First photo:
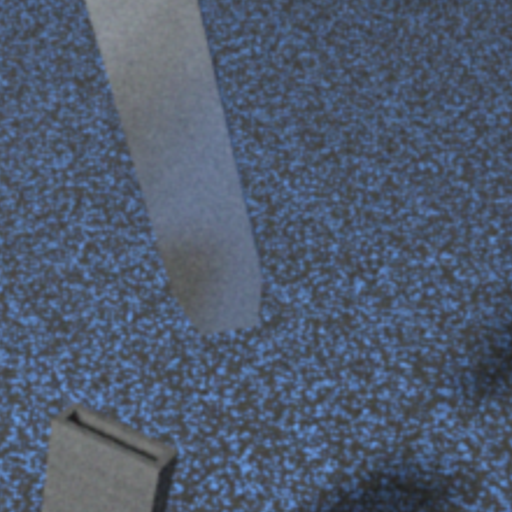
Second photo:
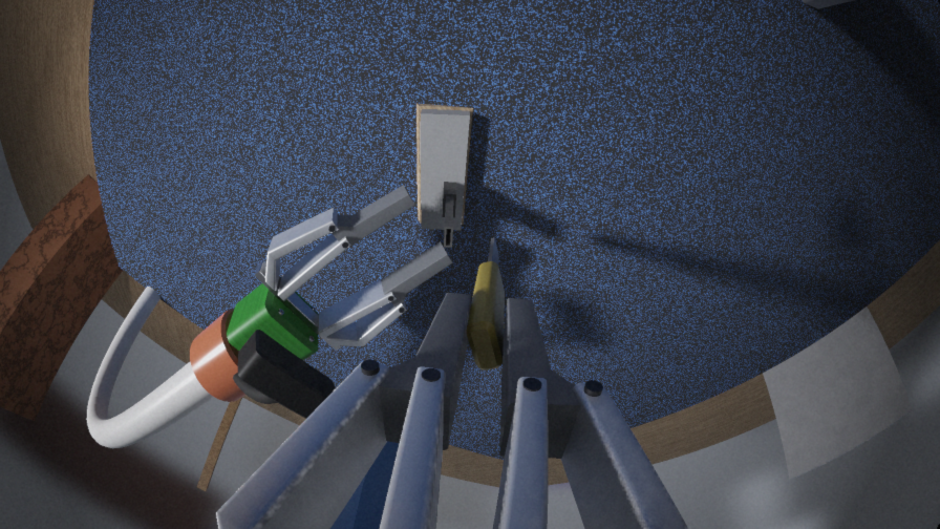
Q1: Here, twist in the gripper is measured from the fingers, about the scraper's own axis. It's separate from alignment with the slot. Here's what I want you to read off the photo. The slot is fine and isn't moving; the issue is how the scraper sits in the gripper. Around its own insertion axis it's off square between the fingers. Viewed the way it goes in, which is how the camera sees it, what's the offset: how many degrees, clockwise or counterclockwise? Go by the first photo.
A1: 17 degrees counterclockwise
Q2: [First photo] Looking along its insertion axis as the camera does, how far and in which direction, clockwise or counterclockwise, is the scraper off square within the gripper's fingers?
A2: It's 17° counterclockwise off square in the fingers.
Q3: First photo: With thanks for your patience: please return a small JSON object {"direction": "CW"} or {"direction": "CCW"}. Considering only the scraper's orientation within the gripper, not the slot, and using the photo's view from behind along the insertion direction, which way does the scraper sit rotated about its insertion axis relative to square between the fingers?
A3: {"direction": "CCW"}
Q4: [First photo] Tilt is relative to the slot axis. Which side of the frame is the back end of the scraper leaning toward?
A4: Left
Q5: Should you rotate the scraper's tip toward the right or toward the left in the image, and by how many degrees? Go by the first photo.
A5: Toward the left, 25°
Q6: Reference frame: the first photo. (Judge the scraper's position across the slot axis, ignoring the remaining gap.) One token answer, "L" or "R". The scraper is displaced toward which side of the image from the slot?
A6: R
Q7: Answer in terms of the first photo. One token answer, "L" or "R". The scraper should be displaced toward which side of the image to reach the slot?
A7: L
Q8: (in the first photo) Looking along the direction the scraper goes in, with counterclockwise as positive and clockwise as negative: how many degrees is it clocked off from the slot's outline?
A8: 20°
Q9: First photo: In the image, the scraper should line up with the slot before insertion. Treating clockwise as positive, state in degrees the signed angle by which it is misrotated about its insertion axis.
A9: -20°
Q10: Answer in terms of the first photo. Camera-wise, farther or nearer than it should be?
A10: Farther
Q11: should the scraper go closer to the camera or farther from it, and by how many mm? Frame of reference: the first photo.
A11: closer to the camera, 28.3 mm
